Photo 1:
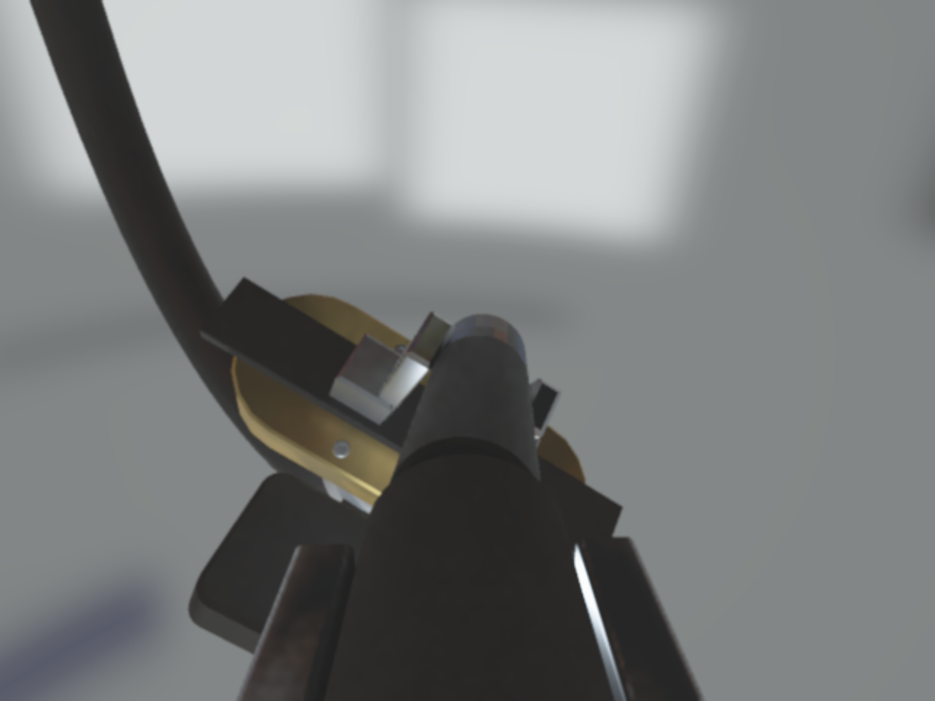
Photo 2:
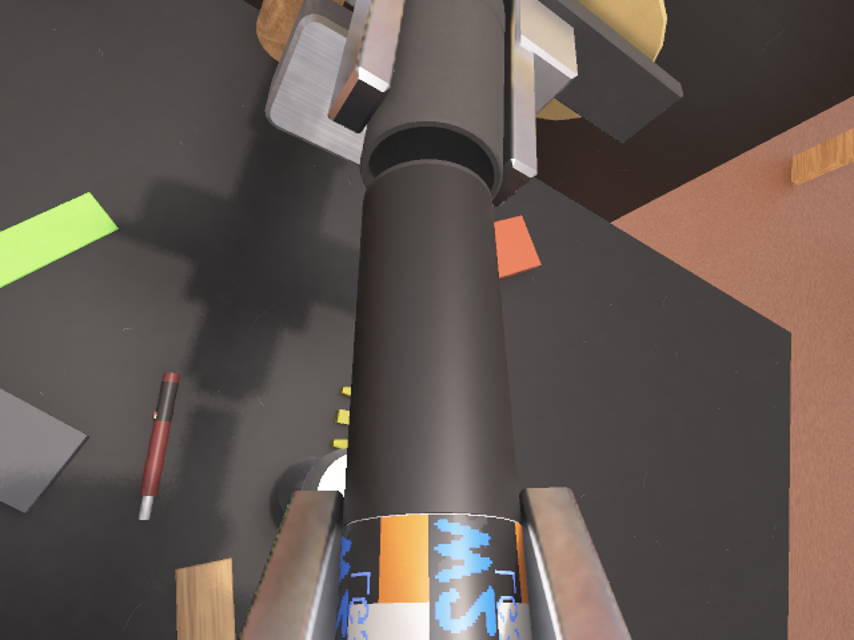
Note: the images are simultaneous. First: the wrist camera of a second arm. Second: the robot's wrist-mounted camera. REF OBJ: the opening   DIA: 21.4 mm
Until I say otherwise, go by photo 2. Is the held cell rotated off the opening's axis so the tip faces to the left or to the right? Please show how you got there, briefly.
Tip at (427, 205)
50 mm back along its center line: (432, 530)
If it were straight, that would be at (394, 529)
The difference has a component of 37.8 px to the right
At about 8.5 px/mm, that's 37.8 / 8.5 = 4.4 mm
Its rear end leans asin(4.4 / 50) = 5° that way, so its tip points to the left
Answer: left
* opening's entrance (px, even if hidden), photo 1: (465, 540)
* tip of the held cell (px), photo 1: (463, 510)
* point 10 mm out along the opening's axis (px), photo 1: (464, 494)
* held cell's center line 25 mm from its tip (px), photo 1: (473, 431)
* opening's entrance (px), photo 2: (430, 177)
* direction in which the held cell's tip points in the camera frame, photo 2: [-0.01, -0.87, 0.49]
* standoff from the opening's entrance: 6.5 mm
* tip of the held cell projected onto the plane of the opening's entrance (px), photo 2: (430, 176)
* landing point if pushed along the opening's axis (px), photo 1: (464, 541)
